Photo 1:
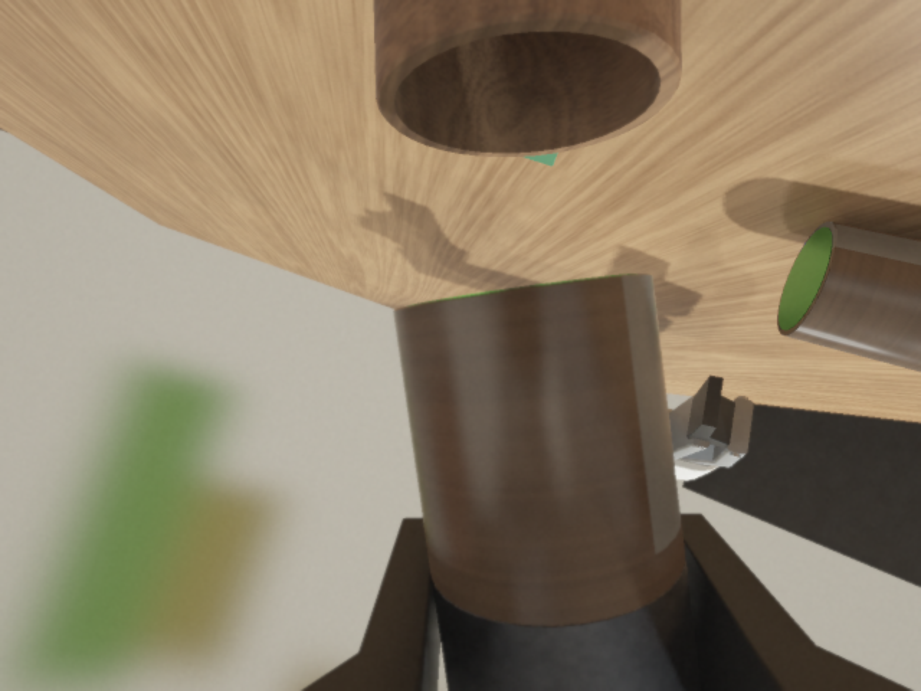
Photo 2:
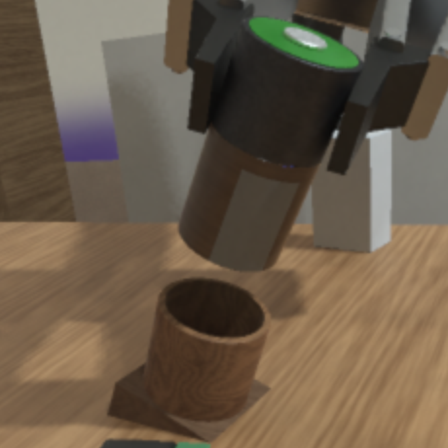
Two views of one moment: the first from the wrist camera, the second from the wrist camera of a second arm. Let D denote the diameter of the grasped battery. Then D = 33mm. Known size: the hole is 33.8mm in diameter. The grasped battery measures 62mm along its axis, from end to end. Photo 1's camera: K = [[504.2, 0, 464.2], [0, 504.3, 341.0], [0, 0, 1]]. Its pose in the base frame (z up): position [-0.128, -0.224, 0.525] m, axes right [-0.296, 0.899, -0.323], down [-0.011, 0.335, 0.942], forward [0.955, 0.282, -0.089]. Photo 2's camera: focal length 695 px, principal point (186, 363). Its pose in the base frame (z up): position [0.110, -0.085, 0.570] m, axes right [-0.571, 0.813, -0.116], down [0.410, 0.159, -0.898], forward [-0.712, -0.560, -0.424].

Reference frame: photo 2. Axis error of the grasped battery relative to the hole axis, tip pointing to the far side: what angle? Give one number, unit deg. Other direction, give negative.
3

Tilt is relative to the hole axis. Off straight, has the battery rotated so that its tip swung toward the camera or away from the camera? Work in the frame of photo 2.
Away from the camera

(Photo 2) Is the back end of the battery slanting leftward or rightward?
It slants rightward.

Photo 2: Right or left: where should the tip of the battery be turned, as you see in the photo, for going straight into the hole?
right

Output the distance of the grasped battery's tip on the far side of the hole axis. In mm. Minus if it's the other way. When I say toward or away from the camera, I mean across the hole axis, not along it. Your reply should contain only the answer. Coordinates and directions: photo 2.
1.0

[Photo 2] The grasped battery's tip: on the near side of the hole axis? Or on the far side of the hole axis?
Far side
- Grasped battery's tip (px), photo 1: (518, 291)
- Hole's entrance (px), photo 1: (523, 107)
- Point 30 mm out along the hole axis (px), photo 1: (527, 335)
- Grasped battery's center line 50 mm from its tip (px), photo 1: (566, 657)
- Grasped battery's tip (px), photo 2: (228, 240)
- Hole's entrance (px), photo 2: (215, 307)
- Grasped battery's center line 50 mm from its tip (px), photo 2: (288, 83)
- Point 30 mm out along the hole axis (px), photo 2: (235, 226)
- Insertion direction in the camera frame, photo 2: [-0.18, 0.78, 0.60]
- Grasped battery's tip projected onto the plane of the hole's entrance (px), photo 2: (212, 305)
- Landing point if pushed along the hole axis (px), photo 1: (515, 105)
